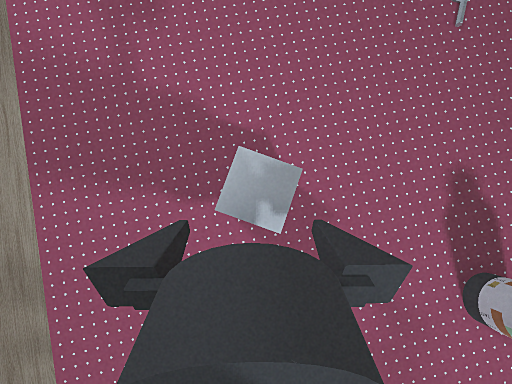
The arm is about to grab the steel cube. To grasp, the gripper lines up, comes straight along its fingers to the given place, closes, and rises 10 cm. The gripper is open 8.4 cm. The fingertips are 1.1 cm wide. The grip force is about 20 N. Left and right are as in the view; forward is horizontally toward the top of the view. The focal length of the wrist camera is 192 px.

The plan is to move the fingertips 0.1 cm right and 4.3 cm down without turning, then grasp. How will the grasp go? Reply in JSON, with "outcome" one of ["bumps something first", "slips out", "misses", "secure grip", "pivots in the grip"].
{"outcome": "slips out"}

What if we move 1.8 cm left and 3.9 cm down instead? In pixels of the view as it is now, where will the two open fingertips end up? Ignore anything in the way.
(183, 221) and (279, 221)

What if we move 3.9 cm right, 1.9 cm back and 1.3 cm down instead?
(247, 249) and (359, 249)

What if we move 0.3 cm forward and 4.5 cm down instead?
(205, 217) and (297, 217)

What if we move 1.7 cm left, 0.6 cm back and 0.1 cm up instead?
(162, 234) and (287, 234)
